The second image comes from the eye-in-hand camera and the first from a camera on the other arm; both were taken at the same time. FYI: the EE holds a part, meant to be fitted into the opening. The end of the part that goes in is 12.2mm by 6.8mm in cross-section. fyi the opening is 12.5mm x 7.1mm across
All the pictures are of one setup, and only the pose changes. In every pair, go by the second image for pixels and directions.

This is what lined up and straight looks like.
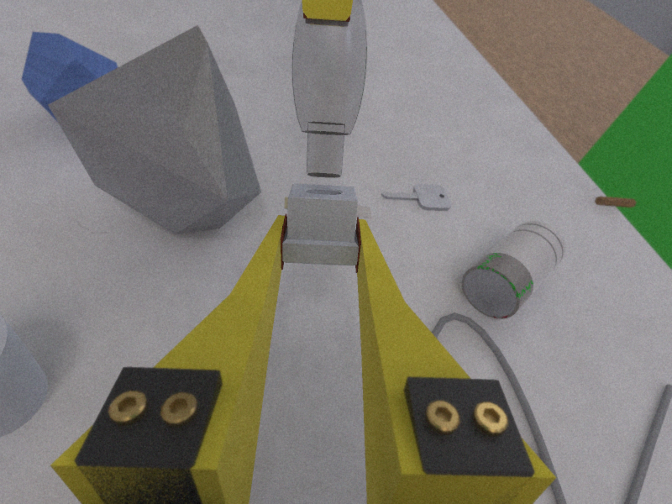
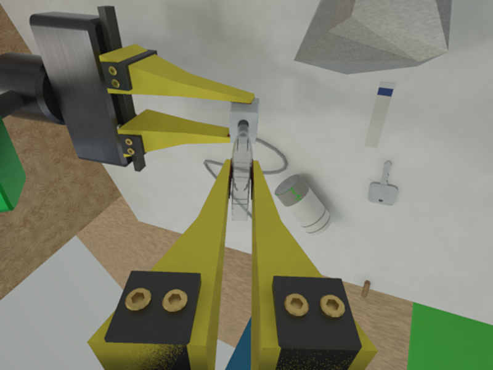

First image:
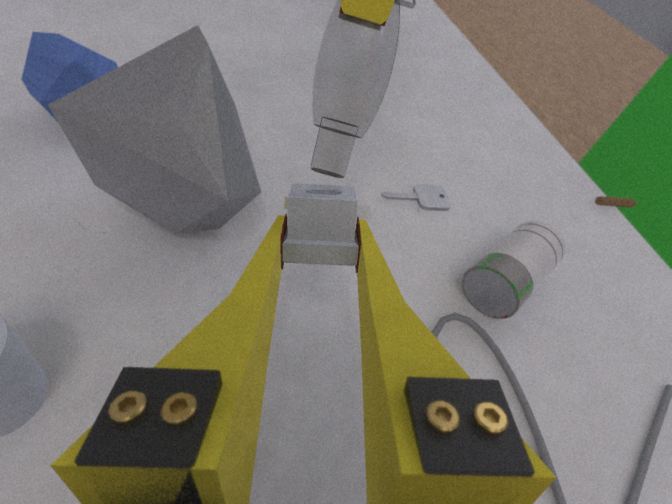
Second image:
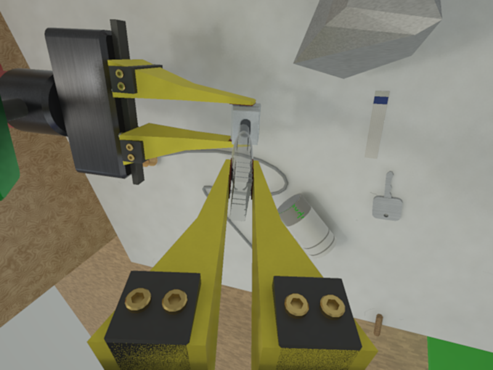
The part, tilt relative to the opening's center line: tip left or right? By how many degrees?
right, 1 degree
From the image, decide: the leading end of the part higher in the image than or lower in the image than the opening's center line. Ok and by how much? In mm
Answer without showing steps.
lower, 1.0 mm
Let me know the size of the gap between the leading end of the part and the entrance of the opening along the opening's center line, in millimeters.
6.8 mm

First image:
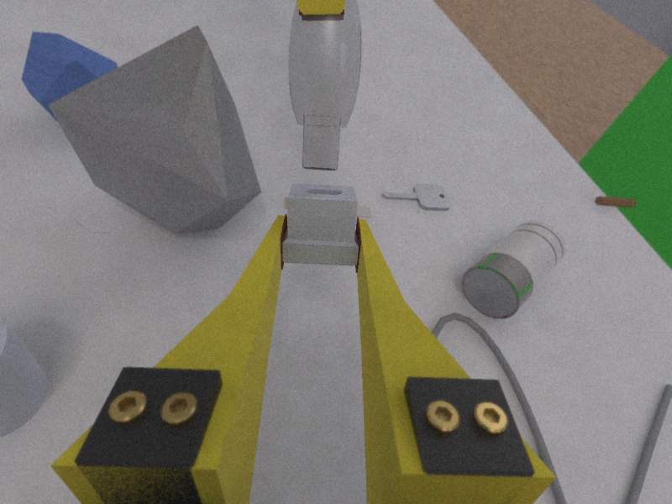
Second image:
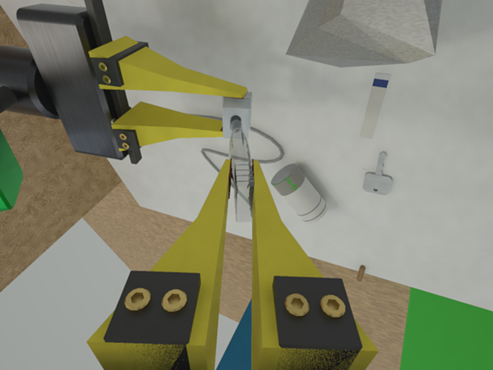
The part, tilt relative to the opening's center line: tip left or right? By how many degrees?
left, 5 degrees
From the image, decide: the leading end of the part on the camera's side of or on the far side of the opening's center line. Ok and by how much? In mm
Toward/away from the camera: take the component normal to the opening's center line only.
camera's side, 1.5 mm
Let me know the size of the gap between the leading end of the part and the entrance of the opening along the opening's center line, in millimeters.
7.6 mm

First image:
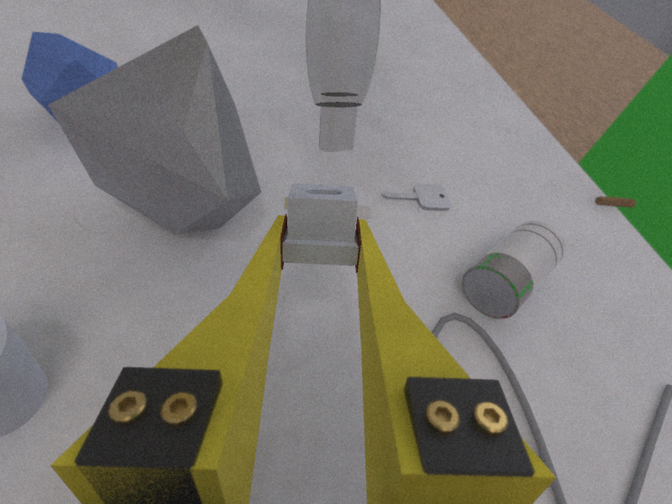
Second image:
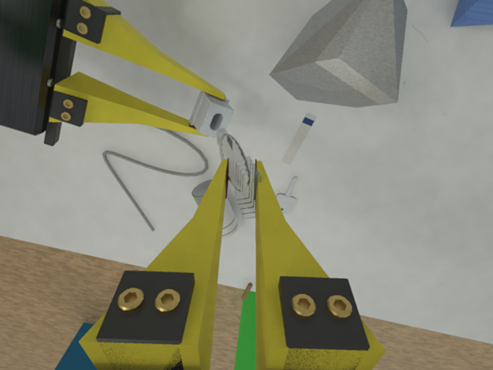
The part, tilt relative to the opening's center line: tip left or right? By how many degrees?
right, 6 degrees
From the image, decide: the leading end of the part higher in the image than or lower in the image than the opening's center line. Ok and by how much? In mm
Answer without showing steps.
lower, 3.5 mm
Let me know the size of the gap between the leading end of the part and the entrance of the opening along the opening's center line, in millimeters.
14.7 mm

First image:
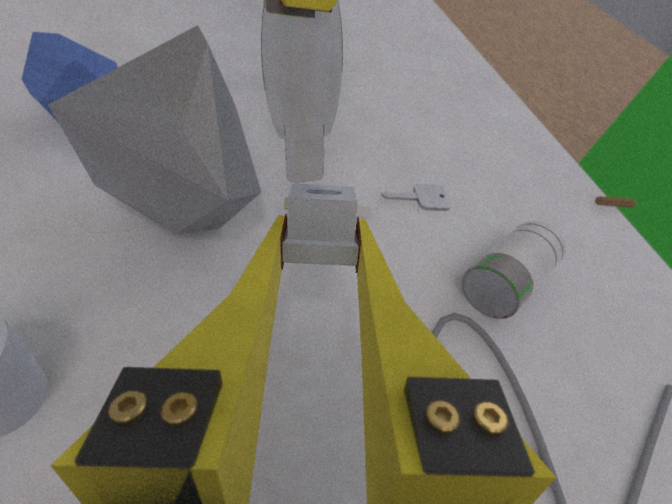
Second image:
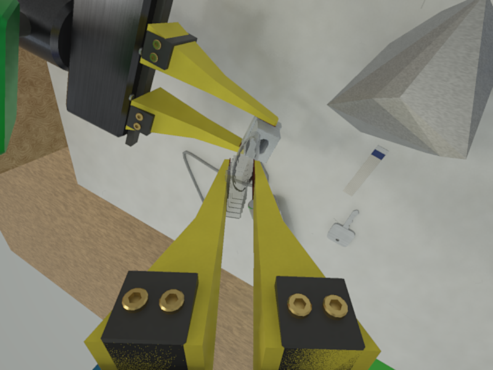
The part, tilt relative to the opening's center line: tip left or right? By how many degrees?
right, 9 degrees
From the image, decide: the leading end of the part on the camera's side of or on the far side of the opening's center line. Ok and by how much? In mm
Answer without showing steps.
camera's side, 9.2 mm
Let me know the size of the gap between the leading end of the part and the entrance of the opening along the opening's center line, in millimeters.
6.3 mm

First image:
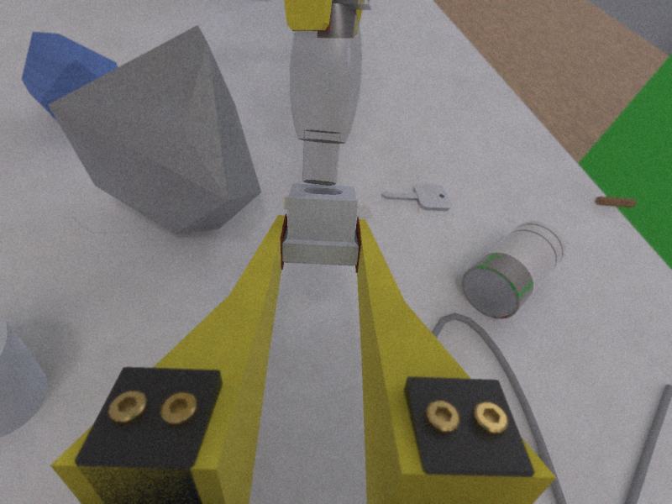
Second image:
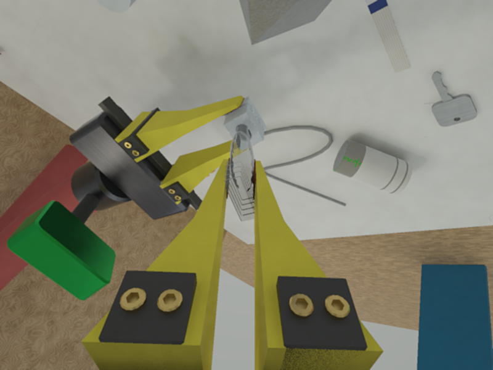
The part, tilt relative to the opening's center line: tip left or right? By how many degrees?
left, 2 degrees
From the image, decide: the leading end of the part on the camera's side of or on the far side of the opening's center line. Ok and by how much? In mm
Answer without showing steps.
camera's side, 1.6 mm
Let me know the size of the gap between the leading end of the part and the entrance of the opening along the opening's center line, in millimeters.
2.8 mm
